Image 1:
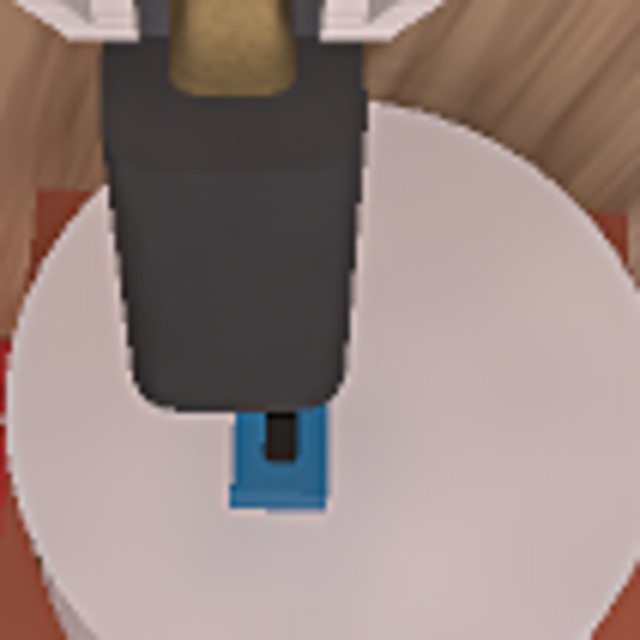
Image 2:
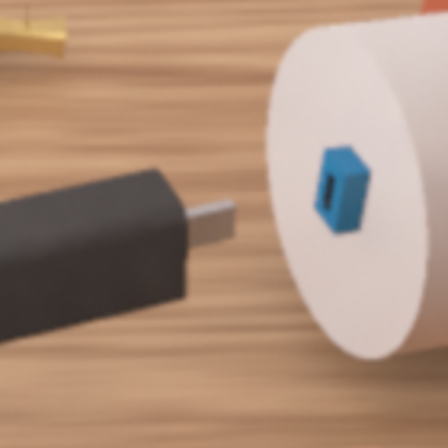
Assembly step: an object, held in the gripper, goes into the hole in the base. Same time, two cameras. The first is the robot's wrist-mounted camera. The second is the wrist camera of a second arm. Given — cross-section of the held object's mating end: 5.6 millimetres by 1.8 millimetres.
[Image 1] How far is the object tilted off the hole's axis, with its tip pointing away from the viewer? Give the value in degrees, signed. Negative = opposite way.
-5

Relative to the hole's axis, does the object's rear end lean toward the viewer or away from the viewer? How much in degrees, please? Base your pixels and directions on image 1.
Away, 5°

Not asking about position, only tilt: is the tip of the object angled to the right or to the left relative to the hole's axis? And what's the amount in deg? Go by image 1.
Right, 1°

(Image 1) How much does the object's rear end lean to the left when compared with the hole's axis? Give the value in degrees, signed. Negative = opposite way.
1

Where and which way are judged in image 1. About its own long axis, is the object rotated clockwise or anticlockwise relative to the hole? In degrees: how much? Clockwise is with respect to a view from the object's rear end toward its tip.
Anticlockwise, 3°

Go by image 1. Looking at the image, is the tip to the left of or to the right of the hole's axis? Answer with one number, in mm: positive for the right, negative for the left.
-3
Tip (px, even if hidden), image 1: (239, 347)
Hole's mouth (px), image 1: (282, 420)
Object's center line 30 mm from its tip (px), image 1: (234, 109)
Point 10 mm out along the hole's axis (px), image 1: (284, 374)
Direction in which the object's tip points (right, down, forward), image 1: [0.01, 0.55, 0.83]
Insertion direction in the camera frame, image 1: [0.00, 0.49, 0.87]
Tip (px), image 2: (233, 218)
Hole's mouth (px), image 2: (328, 192)
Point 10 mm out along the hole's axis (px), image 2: (263, 202)
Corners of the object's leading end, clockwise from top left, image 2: (230, 198), (236, 205), (235, 239), (229, 231)
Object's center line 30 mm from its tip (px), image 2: (22, 267)
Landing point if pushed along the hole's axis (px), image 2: (338, 202)
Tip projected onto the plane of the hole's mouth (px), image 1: (239, 423)

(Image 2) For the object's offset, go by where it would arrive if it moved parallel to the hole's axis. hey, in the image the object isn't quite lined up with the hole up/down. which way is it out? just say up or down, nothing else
down
